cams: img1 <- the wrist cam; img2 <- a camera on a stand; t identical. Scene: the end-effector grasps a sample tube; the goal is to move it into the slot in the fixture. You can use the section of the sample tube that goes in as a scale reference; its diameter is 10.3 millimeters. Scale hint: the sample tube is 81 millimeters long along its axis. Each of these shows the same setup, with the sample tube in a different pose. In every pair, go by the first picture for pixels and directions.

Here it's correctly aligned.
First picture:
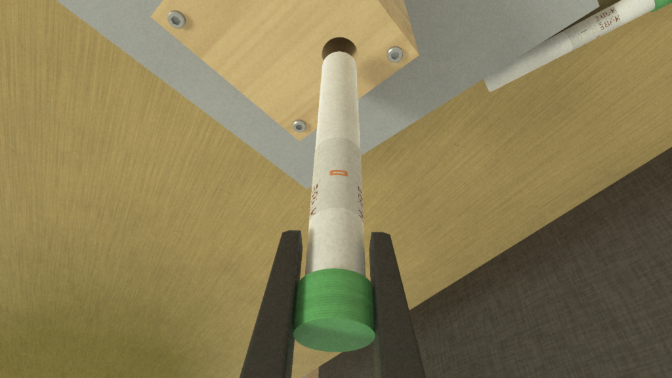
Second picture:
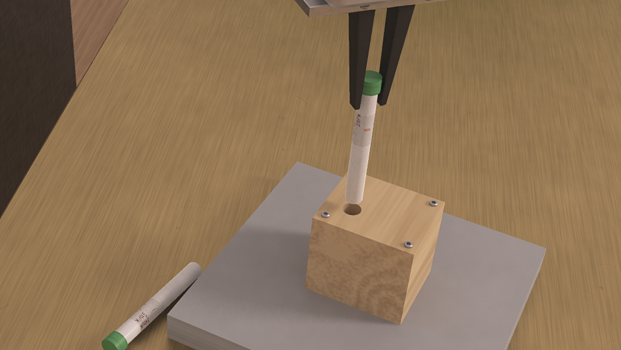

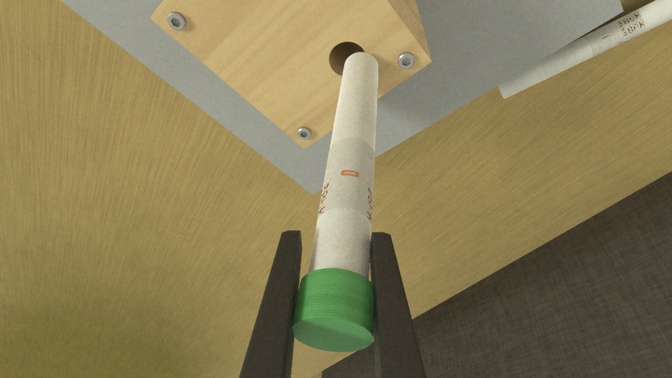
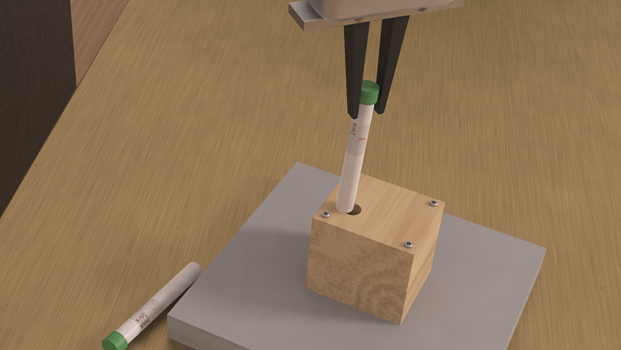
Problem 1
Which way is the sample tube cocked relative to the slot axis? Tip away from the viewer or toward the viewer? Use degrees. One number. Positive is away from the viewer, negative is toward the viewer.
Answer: 0
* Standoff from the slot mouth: 0.4 mm

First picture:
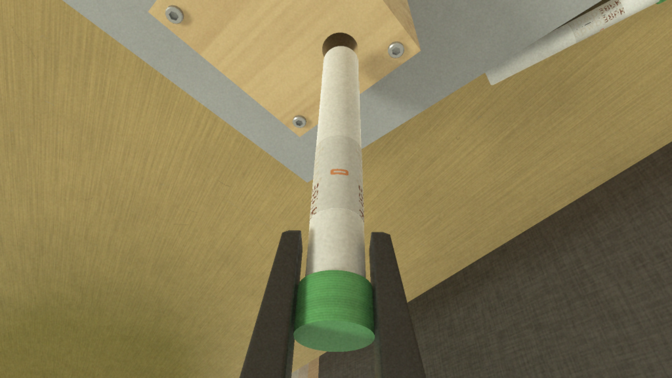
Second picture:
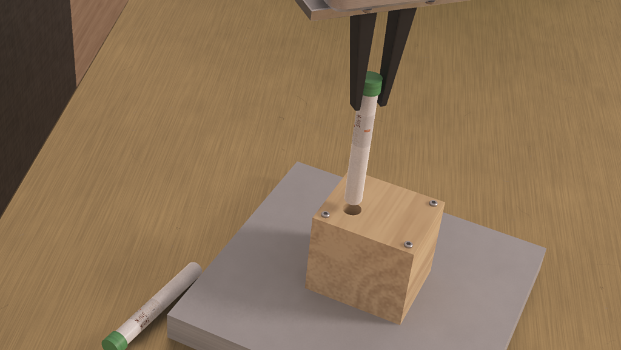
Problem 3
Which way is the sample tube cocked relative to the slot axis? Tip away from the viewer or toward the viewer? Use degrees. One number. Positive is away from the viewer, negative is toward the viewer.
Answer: 0
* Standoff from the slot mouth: 7.0 mm

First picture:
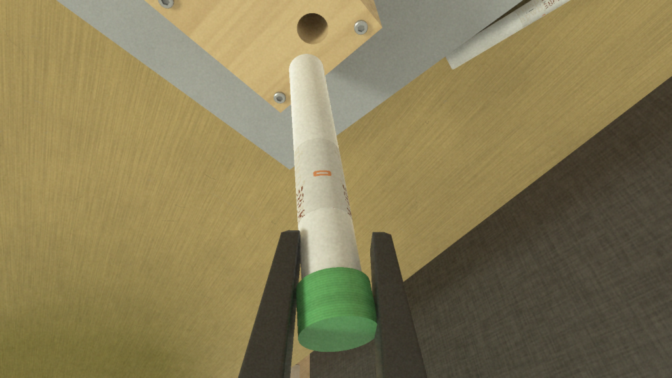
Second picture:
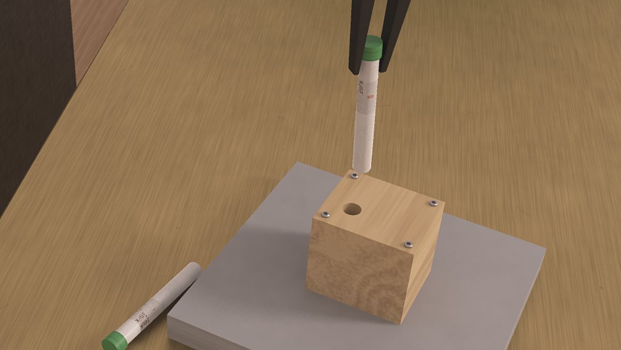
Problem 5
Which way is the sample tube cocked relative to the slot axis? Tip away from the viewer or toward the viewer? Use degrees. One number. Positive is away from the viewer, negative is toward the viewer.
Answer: 0
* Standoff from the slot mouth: 29.4 mm
